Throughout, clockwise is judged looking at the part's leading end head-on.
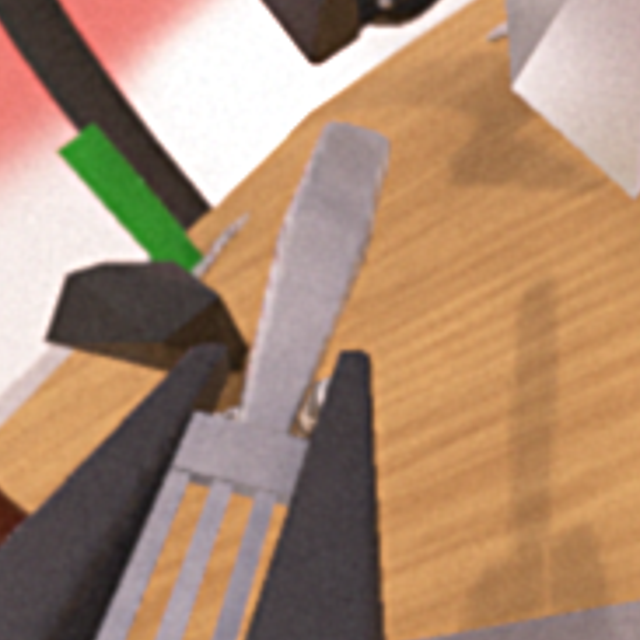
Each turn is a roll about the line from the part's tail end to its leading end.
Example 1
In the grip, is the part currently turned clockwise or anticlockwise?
anticlockwise
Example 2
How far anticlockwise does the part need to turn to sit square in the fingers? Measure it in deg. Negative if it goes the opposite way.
-17
